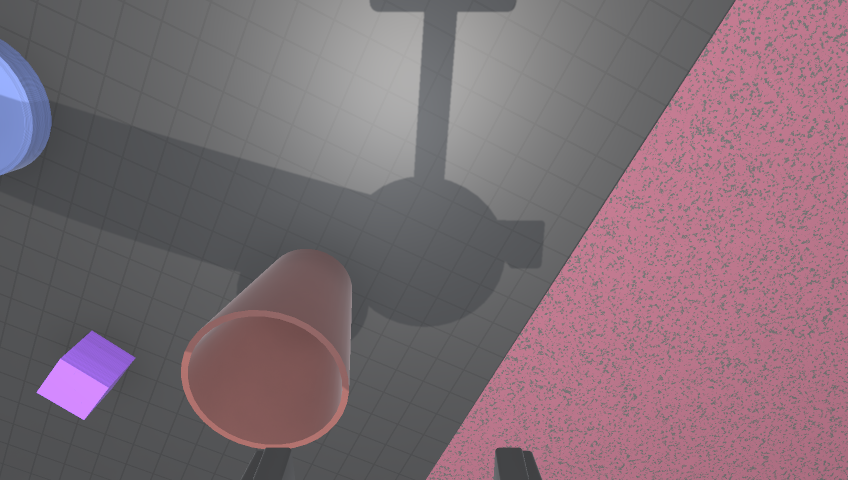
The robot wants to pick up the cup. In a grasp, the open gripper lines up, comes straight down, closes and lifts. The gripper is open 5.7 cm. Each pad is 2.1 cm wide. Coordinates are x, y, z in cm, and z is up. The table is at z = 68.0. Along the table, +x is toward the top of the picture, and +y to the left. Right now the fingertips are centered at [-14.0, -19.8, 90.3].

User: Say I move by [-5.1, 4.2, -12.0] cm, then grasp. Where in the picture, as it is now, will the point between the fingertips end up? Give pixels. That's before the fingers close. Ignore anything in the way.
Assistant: [330, 375]

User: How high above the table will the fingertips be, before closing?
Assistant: 10.2 cm

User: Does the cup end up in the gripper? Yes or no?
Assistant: Yes

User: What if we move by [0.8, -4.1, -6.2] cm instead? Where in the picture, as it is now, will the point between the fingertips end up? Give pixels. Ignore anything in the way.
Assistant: [508, 339]

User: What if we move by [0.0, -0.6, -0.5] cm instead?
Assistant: [415, 465]

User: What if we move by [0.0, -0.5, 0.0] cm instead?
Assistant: [412, 478]

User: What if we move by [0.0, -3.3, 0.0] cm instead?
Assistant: [508, 479]

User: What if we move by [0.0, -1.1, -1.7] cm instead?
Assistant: [431, 436]

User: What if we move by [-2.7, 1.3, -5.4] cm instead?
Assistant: [371, 424]

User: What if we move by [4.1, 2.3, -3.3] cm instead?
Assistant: [325, 298]
